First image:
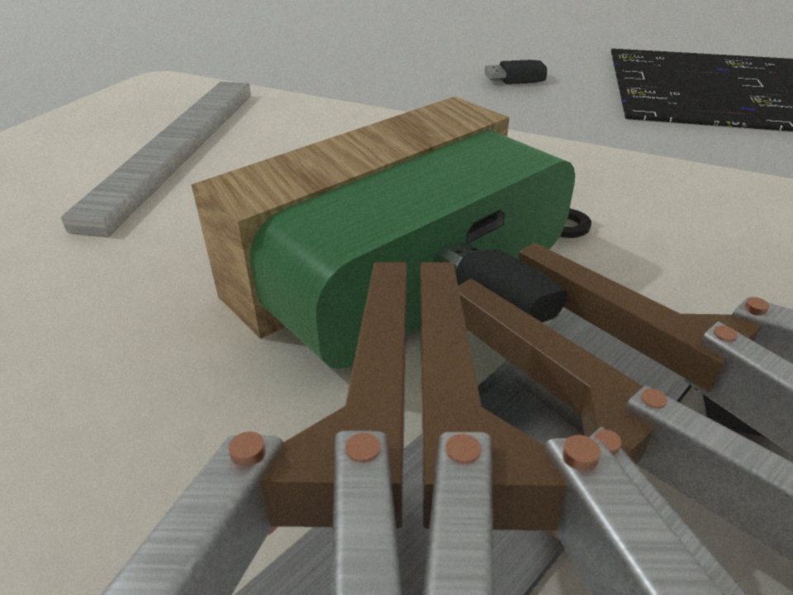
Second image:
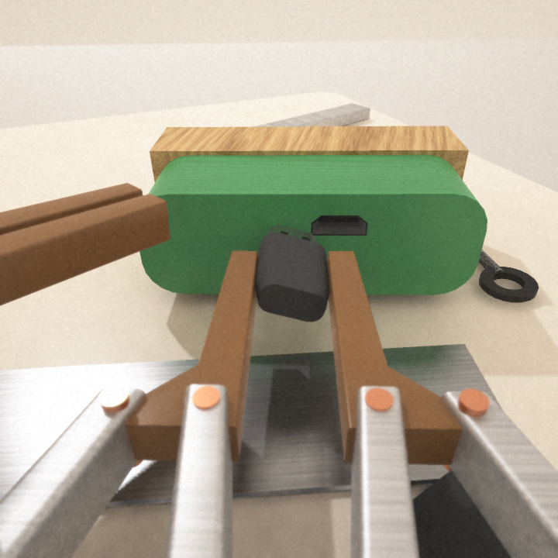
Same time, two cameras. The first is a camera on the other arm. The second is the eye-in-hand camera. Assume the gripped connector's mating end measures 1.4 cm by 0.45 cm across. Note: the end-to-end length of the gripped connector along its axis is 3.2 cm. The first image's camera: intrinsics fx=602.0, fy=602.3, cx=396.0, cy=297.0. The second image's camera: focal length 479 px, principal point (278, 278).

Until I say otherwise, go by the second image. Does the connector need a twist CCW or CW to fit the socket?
It needs a 16.8° twist CCW.

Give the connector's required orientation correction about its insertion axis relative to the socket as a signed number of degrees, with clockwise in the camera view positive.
-16.8°

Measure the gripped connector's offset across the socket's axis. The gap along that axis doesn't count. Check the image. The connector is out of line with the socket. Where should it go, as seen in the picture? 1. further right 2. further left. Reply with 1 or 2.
1

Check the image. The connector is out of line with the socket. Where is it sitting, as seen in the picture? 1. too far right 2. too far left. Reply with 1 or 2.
2

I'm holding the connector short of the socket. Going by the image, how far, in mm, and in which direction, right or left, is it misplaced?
13 mm, left

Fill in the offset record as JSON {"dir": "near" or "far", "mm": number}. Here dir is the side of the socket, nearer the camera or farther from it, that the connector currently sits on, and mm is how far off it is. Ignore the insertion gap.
{"dir": "far", "mm": 2}

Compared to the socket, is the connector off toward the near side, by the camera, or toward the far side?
Toward the far side, 2 mm.

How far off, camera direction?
2 mm too far from the camera.
